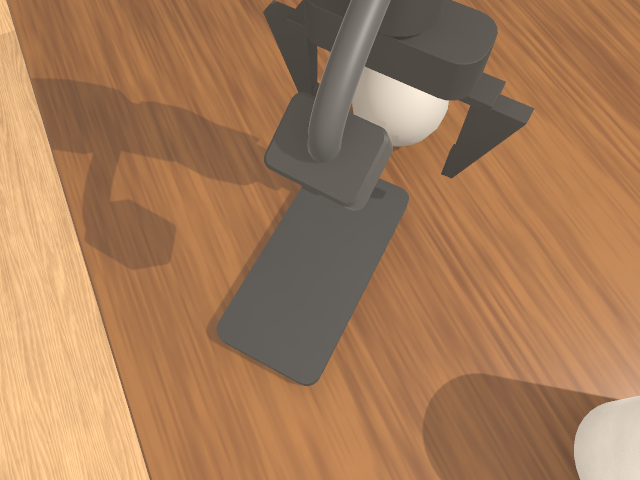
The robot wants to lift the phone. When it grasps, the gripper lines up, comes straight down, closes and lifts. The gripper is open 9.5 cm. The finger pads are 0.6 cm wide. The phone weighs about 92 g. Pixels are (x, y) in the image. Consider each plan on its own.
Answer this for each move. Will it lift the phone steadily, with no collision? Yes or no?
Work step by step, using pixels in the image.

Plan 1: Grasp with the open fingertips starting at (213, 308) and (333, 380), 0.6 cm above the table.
Way in: clear.
The fingers overlap it by 0.4 cm from their tips.
Width at the pads: 7.6 cm
Once gripped, the pads press on it head-on.
Weight: about 92 g
Center of mass: (318, 261), 6.6 cm horizontally from the middle of where it's gripped
The pads can hold that.
Answer: Yes

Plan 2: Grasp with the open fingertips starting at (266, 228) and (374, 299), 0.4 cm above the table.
Way in: clear.
The fingers overlap it by 0.5 cm from their tips.
Width at the pads: 7.7 cm
Once gripped, the pads press on it about 10° from head-on.
Weight: about 92 g
Center of mass: (318, 261), 0.4 cm horizontally from the middle of where it's gripped
The pads can hold that.
Answer: Yes

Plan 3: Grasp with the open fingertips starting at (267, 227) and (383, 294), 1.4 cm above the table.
Way in: clear.
Between the pads: nothing. They close 0.5 cm short of it.
Answer: No

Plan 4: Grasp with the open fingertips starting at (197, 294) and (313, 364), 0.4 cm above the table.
Way in: a finger hits the phone at (311, 366).
Answer: No

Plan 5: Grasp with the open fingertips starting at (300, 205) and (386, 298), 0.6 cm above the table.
Way in: a finger hits the phone at (302, 200).
Answer: No

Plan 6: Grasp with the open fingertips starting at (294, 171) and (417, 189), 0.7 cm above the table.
Way in: clear.
The fingers overlap it by 0.3 cm from their tips.
They meet a corner or a slope.
That's too steep for friction to hold.
Answer: No
